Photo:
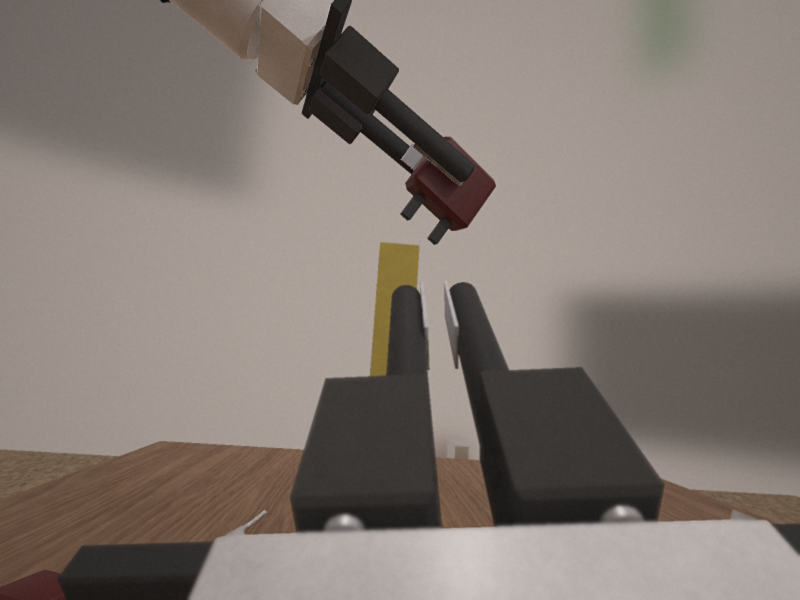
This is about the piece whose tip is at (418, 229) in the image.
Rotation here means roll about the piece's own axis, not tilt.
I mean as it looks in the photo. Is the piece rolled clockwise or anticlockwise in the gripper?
Clockwise
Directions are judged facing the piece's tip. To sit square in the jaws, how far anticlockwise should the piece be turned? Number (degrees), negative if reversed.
4
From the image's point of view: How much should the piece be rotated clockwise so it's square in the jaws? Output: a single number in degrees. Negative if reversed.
-4
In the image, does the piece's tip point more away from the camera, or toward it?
Toward
